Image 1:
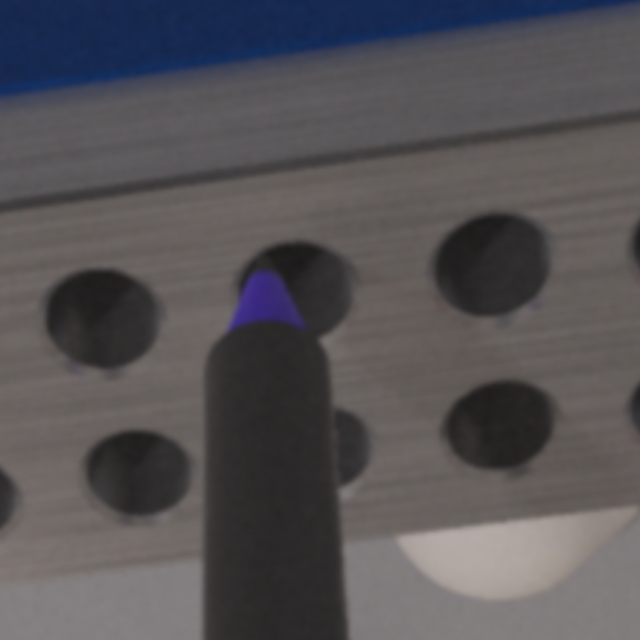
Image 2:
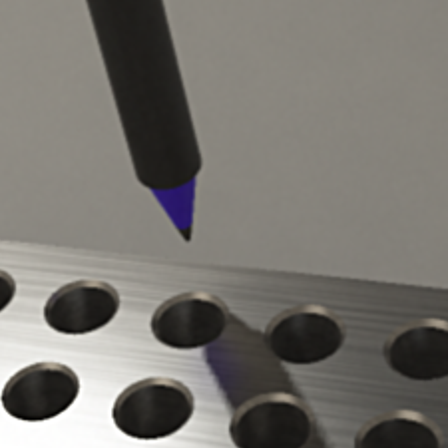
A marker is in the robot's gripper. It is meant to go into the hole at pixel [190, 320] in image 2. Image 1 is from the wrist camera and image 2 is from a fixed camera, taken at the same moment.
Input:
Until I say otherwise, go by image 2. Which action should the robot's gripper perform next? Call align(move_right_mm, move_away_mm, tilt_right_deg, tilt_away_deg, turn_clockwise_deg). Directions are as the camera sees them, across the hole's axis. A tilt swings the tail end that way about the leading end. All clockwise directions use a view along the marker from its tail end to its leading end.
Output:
align(-2.7, -11.1, 2, 2, 0)
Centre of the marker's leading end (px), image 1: (263, 260)
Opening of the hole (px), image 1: (296, 298)
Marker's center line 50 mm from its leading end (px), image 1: (274, 607)
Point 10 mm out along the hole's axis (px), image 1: (300, 350)
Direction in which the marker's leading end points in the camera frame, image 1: [-0.02, -0.75, 0.66]
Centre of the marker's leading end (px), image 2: (187, 239)
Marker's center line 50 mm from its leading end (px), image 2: (131, 26)
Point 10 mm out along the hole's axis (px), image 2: (181, 281)
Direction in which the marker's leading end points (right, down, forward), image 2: [0.23, 0.70, 0.68]
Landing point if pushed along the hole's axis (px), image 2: (195, 276)
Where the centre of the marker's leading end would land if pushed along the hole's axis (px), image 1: (261, 211)
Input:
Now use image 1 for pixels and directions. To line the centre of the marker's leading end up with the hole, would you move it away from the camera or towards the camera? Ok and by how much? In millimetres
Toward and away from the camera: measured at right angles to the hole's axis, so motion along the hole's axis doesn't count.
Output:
Away, 10.9 mm
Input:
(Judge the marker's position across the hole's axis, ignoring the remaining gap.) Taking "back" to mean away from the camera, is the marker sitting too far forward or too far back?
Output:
too far forward
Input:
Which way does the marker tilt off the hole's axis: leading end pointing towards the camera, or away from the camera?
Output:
Towards
